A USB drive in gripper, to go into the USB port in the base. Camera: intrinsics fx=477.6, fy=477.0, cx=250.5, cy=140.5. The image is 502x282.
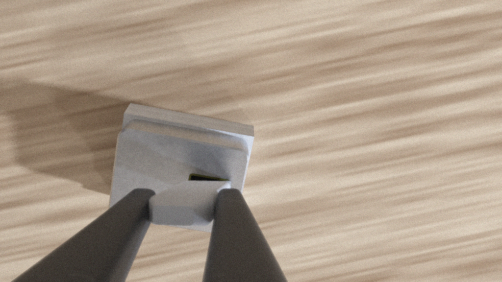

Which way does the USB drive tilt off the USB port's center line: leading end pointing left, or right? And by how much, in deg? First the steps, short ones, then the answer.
Leading end at [212, 187]
30 mm back along its center line: [192, 202]
If it were straight, that would be at [208, 229]
The difference has a component of 19.4 px left
At about 3.78 px/mm, that's 19.4 / 3.78 = 5.1 mm
Its tail end leans asin(5.1 / 30) = 10° that way, so its leading end points right
So: 10 degrees right

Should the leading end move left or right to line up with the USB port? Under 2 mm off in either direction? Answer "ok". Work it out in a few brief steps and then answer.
Leading end at [212, 187], USB port at [208, 185]
Gap along the axis ≈ 1.4 mm
Pushed straight in, it lands at [213, 185]
Its miss has a component of 4.3 px right
Scale that way ≈ 3.04 px/mm
Offset = 4.3 / 3.04 = 1.4 mm
So: ok

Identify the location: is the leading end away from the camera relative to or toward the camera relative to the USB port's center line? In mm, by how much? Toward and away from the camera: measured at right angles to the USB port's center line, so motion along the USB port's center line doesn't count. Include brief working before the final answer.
Leading end at [212, 187], USB port at [208, 185]
Gap along the axis ≈ 1.4 mm
Pushed straight in, it lands at [213, 185]
Its miss has a component of 0.1 px away from the camera
Scale that way ≈ 2.83 px/mm
Offset = 0.1 / 2.83 = 0.0 mm
So: 0.0 mm

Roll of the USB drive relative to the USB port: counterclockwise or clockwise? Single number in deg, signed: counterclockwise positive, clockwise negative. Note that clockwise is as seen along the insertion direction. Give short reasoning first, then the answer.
Across its leading end, its midline runs from [212, 194] to [212, 180]
Matched to the USB port, that would run from [211, 194] to [214, 180]
So it's rolled about 11° counterclockwise
So: 11

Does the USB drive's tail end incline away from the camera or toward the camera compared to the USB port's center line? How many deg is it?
13 degrees toward

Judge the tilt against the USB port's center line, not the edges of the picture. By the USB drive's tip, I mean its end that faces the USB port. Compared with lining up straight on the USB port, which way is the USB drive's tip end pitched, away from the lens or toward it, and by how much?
Away from the lens, 13°
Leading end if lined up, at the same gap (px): [208, 186]
